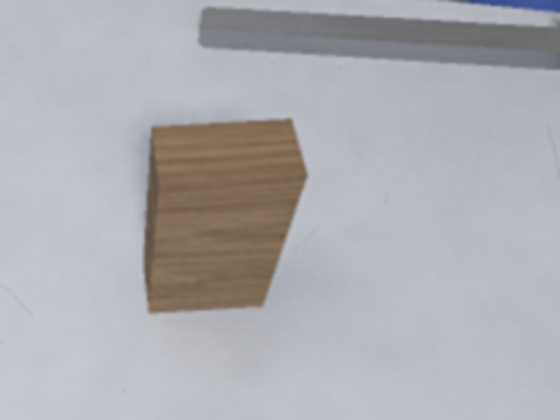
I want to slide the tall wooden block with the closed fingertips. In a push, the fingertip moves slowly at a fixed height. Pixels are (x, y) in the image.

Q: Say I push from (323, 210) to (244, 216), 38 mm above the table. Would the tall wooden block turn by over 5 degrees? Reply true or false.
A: true
